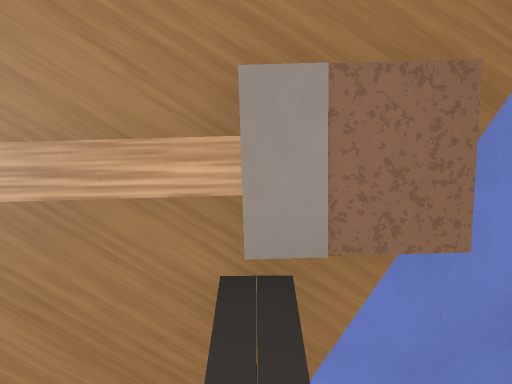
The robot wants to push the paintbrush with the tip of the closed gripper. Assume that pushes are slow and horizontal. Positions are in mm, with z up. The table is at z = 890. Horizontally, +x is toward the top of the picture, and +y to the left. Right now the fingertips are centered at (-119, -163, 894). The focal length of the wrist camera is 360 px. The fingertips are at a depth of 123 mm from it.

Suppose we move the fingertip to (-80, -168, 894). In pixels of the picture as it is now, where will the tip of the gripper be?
(270, 187)

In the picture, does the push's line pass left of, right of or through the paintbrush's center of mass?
Through it

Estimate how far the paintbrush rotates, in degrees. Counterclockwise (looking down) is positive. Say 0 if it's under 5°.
0

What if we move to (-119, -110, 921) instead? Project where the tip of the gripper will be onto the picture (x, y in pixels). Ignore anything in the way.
(59, 343)
